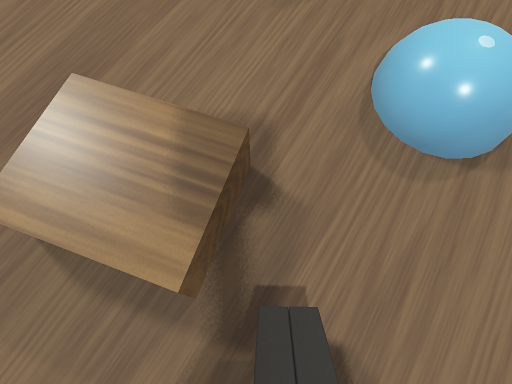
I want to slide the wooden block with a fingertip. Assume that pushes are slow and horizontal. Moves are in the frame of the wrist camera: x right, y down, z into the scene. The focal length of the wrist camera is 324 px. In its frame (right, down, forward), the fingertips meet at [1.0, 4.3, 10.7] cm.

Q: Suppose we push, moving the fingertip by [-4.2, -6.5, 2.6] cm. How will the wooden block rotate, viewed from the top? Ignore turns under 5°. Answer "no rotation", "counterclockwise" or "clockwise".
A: counterclockwise

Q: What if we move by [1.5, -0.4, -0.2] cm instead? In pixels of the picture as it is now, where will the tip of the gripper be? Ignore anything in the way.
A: [335, 313]
